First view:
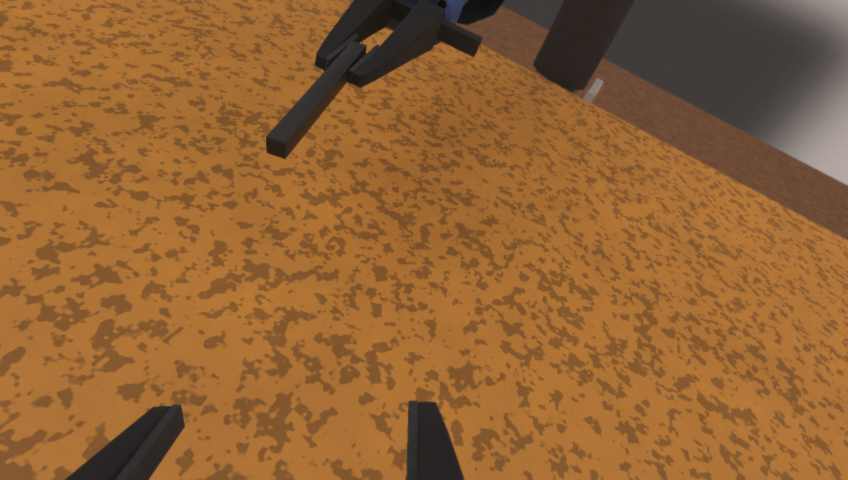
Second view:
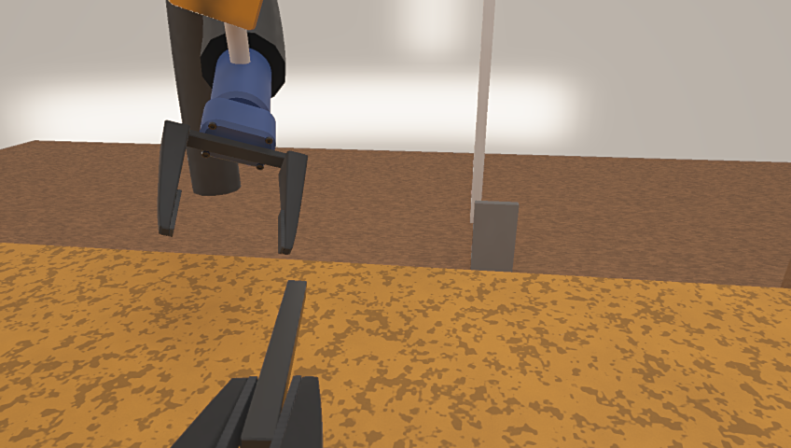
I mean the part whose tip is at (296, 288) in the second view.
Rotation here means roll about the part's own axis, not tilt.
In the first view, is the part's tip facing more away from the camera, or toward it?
Toward
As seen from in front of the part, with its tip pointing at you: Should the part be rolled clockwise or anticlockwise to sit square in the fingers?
Clockwise
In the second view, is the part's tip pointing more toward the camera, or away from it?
Away
